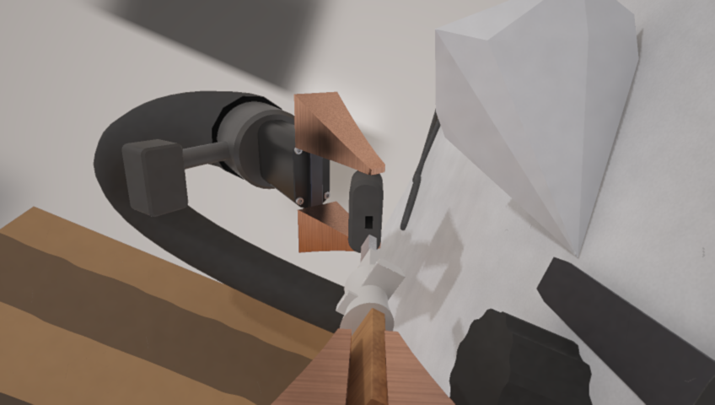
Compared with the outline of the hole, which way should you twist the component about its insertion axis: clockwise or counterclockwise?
Twist it counterclockwise.
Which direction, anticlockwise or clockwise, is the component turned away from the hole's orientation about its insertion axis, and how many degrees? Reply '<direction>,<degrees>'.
clockwise,27.9
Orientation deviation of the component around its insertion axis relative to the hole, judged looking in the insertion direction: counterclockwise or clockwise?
clockwise
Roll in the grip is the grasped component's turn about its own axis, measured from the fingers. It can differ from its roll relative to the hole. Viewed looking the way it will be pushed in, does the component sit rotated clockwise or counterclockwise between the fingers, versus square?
clockwise
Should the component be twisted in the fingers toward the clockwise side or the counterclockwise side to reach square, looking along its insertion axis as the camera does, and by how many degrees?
the counterclockwise side, 27.9 degrees
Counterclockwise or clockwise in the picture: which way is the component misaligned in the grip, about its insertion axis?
clockwise
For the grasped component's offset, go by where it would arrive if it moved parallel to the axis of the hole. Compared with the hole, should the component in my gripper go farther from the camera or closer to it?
It should go farther from the camera.
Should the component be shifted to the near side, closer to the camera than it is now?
No
